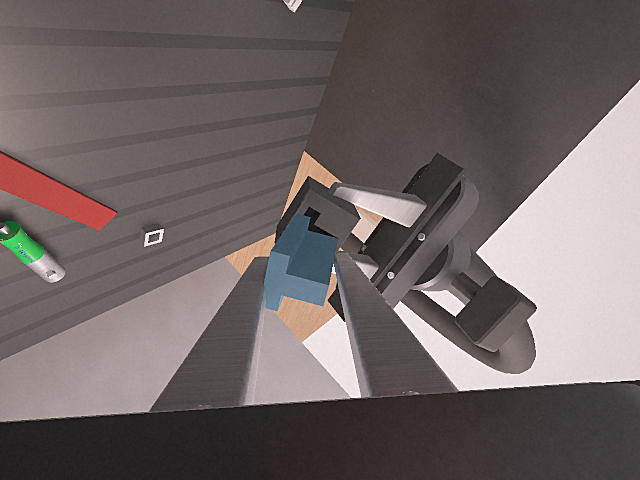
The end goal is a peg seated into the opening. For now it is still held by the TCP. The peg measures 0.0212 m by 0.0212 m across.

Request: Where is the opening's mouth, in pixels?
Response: (316, 235)
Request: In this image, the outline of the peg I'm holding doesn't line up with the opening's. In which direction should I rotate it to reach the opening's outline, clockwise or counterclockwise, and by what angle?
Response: Clockwise, 19°.
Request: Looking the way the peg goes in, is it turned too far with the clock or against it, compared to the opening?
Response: Against it
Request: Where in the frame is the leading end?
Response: (313, 240)
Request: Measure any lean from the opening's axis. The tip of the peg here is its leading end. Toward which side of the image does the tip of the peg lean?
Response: Right
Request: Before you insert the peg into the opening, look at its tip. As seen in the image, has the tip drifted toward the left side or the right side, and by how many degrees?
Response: The right side, 10 degrees
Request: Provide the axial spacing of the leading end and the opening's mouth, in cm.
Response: 1.02
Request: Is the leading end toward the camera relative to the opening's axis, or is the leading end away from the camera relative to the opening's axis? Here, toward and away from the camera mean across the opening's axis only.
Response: toward
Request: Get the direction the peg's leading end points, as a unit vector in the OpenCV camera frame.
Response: [0.11, -0.32, 0.94]
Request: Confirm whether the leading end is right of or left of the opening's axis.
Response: left
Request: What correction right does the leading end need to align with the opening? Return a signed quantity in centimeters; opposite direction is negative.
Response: 0.13
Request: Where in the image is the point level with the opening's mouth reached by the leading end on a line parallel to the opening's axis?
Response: (312, 232)
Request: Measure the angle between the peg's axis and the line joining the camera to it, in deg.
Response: 20
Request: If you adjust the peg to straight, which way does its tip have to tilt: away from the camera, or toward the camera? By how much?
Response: Toward the camera, 6 degrees
